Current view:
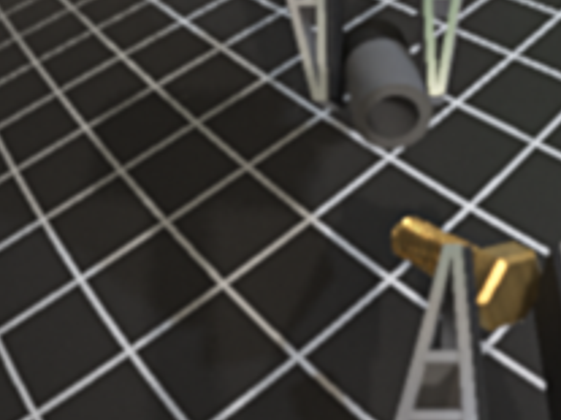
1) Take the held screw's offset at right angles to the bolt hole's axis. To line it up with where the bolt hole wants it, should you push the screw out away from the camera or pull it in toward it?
Pull in
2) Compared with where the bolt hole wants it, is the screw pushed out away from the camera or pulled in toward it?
Pushed out
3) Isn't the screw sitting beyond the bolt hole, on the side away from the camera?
Yes
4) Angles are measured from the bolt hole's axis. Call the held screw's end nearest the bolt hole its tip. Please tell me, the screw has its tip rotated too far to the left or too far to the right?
Too far to the left.
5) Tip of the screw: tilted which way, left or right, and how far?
29.2° to the left
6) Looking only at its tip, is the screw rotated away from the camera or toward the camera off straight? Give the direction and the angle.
Away from the camera, 12.6°
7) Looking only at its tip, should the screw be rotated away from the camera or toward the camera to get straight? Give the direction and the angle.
Toward the camera, 12.6°
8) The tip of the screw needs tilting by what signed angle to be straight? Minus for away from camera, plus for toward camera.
+12.6°
